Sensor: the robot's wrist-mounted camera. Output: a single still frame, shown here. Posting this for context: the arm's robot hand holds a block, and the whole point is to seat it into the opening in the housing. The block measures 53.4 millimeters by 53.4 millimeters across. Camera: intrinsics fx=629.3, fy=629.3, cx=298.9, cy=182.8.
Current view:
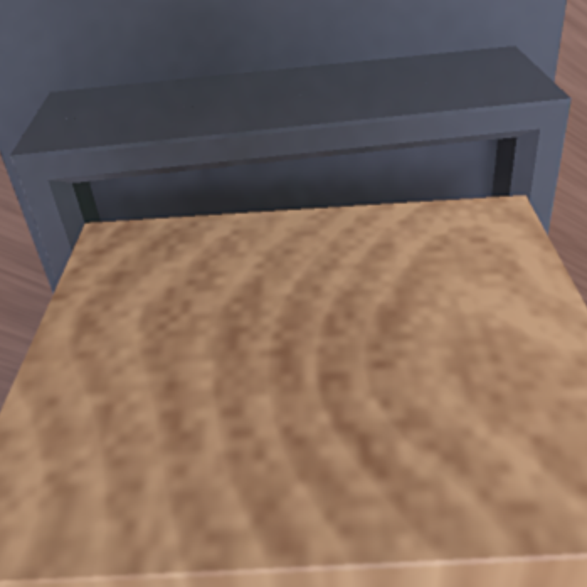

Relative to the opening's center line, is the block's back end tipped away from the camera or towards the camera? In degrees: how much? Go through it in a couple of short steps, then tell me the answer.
Leading end at (315, 357)
20 mm back along its center line: (321, 490)
If it were straight, that would be at (332, 487)
The difference has a component of 1.8 px away from the camera
At about 4.96 px/mm, that's 1.8 / 4.96 = 0.4 mm
Its back end leans asin(0.4 / 20) = 1° that way, so its leading end points towards the camera
Answer: 1° away
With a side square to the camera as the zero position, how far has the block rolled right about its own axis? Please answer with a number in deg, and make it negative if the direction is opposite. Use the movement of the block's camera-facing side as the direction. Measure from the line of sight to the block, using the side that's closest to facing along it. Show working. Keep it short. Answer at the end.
Across its leading end, its midline runs from (132, 368) to (501, 347)
Square to the camera, that would run from (131, 364) to (500, 351)
So it's rolled about 2° left
Answer: -2
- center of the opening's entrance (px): (312, 331)
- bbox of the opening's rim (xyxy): [68, 144, 522, 468]
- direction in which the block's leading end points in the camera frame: [-0.01, -0.55, 0.83]
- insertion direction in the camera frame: [-0.08, -0.53, 0.85]
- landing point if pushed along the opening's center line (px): (312, 332)
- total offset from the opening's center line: 0.2 mm
